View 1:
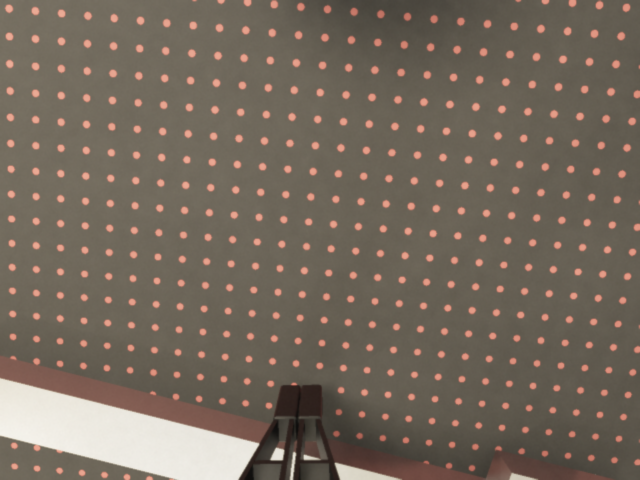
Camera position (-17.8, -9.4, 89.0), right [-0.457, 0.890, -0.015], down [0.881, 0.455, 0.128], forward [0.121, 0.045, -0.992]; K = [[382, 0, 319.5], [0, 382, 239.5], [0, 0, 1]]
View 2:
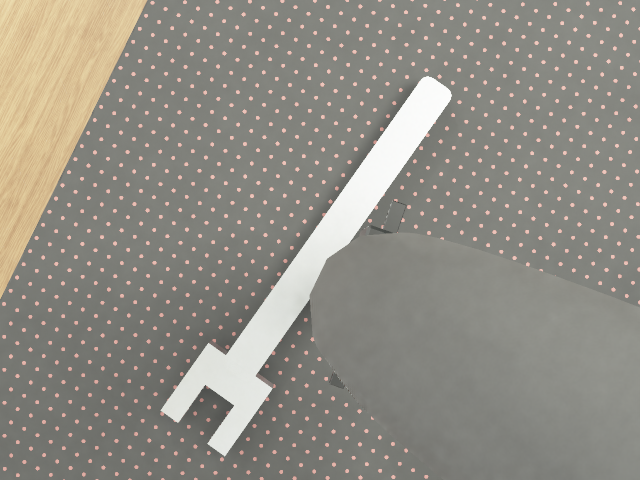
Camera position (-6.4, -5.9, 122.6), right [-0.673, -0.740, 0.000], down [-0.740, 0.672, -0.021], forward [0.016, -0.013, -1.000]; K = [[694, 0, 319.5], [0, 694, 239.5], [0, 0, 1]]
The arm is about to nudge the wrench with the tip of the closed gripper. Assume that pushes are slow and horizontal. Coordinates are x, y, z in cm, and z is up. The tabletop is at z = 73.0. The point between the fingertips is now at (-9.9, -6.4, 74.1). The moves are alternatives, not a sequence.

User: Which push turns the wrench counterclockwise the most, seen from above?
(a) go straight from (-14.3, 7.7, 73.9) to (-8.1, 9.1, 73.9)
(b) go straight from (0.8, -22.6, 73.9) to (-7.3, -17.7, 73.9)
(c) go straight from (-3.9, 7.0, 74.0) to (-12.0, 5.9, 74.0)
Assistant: (c)

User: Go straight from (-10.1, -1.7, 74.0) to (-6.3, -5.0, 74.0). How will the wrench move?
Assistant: It slides along with almost no turn.

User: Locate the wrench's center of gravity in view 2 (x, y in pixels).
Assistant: (305, 273)

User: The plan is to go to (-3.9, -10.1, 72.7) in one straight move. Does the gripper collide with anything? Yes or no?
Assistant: Yes

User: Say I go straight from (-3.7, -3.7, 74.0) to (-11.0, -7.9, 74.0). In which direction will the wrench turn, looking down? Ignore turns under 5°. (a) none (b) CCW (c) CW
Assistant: c

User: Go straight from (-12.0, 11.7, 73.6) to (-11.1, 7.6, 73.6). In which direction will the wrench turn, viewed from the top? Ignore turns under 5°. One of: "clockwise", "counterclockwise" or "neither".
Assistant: neither

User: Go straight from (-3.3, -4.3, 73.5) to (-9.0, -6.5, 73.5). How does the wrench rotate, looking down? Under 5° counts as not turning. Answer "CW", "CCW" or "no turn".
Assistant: CW

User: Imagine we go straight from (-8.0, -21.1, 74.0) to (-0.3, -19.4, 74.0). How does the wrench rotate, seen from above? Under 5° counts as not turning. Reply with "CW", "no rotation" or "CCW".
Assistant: CCW

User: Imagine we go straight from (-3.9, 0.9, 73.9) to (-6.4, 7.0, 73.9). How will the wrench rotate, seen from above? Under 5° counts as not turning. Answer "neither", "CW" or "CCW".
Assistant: neither
